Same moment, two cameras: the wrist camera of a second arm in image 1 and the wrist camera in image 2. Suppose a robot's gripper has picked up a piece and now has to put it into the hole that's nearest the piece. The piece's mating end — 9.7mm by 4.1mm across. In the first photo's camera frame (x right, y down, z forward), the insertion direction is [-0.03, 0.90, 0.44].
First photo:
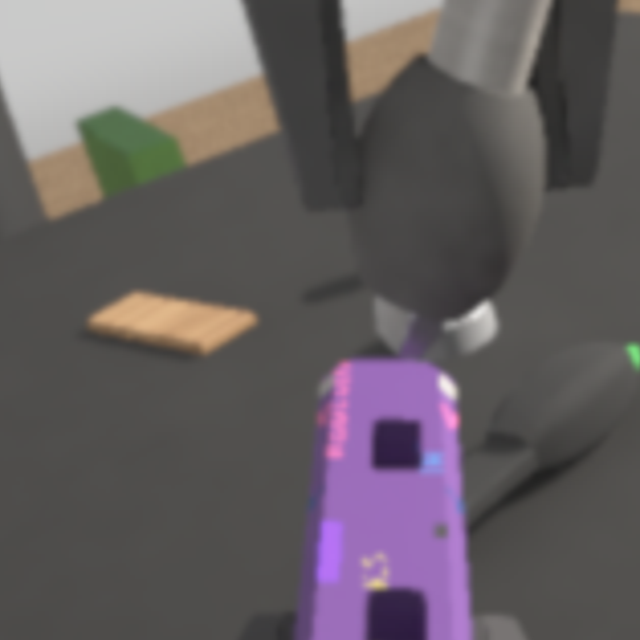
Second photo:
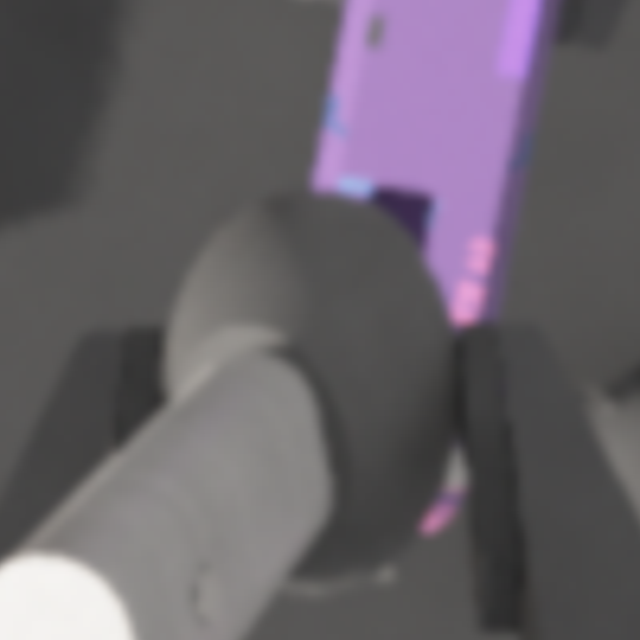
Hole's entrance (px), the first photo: (396, 444)
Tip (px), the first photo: (399, 344)
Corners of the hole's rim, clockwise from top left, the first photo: (371, 418), (422, 419), (423, 471), (369, 470)
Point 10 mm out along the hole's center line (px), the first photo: (398, 358)
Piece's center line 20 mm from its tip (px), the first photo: (451, 155)
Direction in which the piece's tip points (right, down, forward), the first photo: [-0.26, 0.90, 0.34]
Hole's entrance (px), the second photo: (390, 260)
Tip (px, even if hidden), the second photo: (388, 302)
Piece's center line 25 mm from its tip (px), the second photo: (277, 432)
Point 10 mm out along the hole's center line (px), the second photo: (389, 296)
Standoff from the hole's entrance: 11.6 mm
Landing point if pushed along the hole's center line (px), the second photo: (390, 260)
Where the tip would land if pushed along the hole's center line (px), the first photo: (397, 444)
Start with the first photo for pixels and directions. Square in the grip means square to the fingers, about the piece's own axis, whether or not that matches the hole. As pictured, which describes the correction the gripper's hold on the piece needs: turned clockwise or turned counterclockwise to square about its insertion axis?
It needs to be turned clockwise.
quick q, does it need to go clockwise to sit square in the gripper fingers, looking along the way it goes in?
yes
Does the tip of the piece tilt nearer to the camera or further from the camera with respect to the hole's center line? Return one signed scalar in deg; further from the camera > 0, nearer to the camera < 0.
-5
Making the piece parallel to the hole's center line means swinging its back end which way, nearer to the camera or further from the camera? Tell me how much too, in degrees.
5° nearer
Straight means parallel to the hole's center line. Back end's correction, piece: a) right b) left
b
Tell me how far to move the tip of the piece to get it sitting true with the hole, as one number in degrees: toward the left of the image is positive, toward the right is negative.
-14°
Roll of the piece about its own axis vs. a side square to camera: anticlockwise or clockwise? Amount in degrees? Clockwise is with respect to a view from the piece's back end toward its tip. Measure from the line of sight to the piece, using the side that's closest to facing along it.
27° anticlockwise
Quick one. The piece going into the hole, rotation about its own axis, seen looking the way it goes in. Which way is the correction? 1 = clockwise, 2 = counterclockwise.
1
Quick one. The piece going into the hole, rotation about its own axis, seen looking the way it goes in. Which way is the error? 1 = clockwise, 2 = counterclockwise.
2
